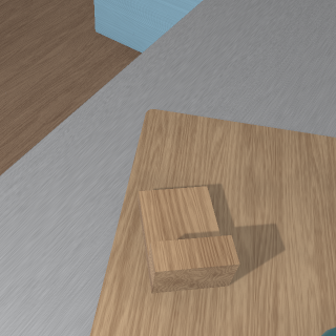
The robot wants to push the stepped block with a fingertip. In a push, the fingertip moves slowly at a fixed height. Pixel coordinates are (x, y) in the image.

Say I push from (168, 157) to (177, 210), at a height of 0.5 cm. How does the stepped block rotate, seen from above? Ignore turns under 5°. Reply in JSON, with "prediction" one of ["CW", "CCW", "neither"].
{"prediction": "neither"}

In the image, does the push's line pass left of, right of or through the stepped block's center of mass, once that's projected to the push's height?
Through it

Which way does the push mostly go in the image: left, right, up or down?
down
